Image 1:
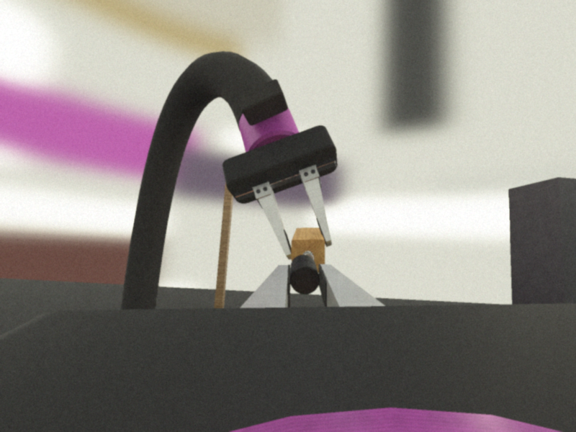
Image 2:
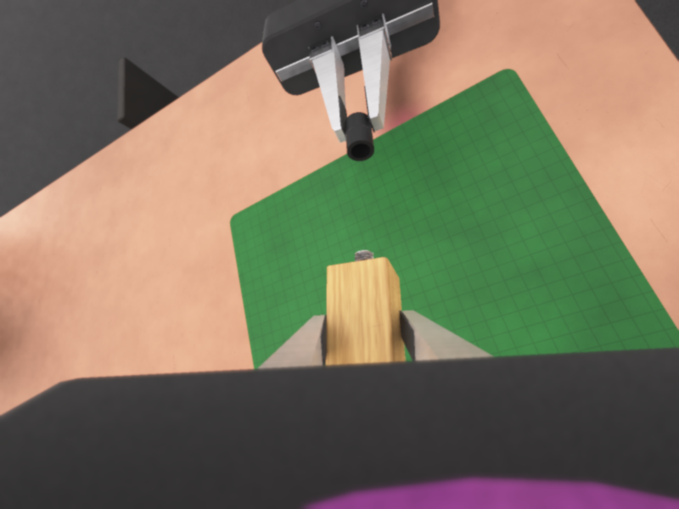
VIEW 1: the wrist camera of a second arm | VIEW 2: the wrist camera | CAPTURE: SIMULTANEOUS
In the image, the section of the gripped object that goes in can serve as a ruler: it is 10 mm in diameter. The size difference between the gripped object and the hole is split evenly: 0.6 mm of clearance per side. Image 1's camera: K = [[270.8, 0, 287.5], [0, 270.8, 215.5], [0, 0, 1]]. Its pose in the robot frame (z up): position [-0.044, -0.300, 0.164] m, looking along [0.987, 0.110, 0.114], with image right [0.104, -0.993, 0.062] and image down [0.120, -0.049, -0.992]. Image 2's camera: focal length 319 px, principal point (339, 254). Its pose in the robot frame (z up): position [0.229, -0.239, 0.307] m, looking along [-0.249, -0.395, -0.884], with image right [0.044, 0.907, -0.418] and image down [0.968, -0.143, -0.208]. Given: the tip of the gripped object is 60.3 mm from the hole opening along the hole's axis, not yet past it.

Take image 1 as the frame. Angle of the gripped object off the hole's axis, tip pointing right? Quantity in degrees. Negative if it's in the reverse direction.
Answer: -3

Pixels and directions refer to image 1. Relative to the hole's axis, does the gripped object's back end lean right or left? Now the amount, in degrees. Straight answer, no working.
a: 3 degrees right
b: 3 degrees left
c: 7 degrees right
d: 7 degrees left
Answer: a

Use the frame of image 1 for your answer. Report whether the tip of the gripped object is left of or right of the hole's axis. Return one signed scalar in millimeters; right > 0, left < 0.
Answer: 5

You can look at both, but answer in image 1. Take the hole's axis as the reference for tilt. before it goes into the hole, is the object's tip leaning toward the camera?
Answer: yes

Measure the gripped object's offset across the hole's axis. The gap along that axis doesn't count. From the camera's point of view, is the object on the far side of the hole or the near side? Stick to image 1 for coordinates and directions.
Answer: The far side

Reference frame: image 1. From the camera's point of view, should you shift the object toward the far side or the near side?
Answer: The near side
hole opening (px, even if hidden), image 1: (303, 267)
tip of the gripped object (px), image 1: (308, 259)
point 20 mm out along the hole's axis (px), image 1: (302, 258)
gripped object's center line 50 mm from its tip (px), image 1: (308, 247)
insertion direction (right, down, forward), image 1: [-0.02, 0.11, -0.99]
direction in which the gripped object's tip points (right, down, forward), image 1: [-0.07, 0.09, -0.99]
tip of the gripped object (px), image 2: (363, 254)
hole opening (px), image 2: (360, 151)
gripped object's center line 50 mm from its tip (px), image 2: (367, 353)
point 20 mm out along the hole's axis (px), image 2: (363, 177)
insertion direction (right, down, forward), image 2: [-0.04, -0.88, 0.48]
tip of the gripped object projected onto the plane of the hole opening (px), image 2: (356, 167)
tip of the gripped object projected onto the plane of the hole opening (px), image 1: (313, 284)

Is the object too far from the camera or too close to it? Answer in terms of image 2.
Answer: Too far from the camera, by 13 mm.

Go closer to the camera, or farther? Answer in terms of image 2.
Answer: Closer.

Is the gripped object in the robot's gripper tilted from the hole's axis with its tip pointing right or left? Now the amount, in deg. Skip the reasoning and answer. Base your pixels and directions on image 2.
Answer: right, 3 degrees
